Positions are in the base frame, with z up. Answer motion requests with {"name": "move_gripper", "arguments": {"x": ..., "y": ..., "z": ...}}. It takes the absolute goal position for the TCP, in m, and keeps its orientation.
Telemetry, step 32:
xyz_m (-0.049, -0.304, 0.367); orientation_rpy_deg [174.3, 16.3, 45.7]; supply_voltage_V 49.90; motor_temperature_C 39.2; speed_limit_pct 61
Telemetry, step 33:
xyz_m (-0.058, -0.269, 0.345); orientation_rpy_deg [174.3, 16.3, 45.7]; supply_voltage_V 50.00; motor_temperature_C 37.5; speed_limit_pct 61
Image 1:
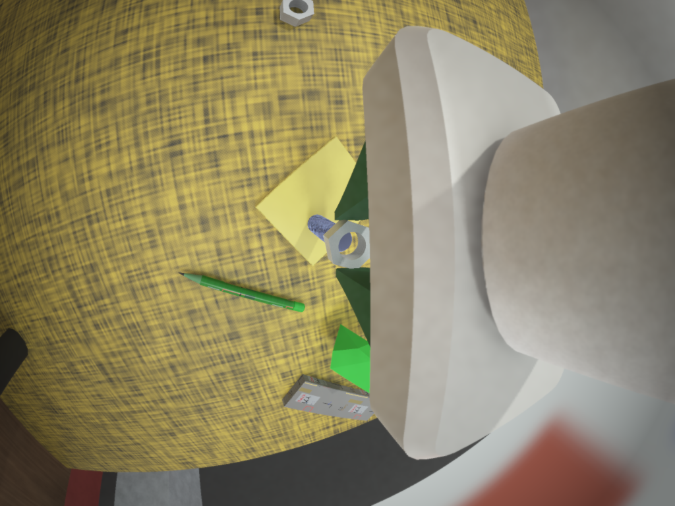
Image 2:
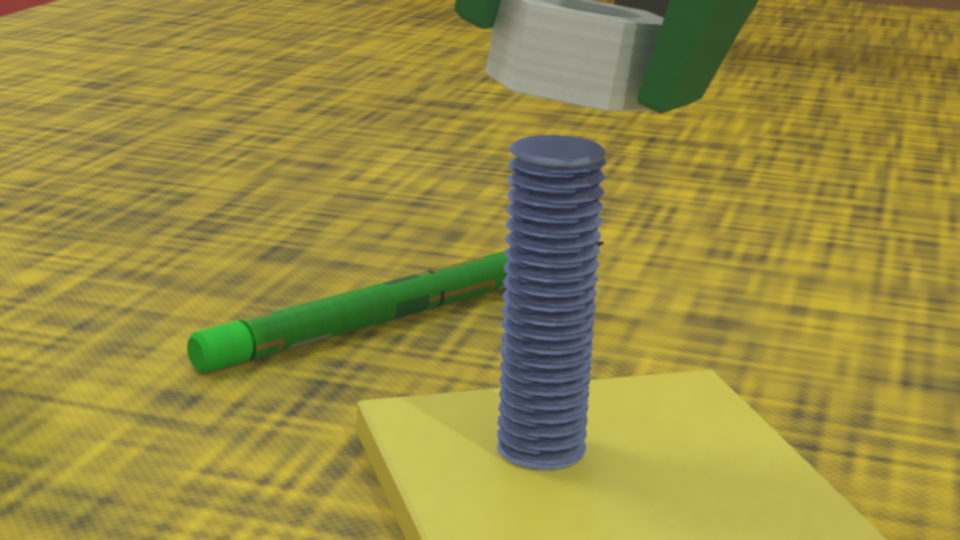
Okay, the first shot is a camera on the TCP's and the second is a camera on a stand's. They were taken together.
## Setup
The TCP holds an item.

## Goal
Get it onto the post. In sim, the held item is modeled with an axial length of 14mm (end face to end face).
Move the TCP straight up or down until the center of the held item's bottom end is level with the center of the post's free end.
{"name": "move_gripper", "arguments": {"x": -0.058, "y": -0.269, "z": 0.336}}
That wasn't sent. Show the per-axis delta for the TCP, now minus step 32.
(-0.009, 0.035, -0.022)
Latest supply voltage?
50.00 V
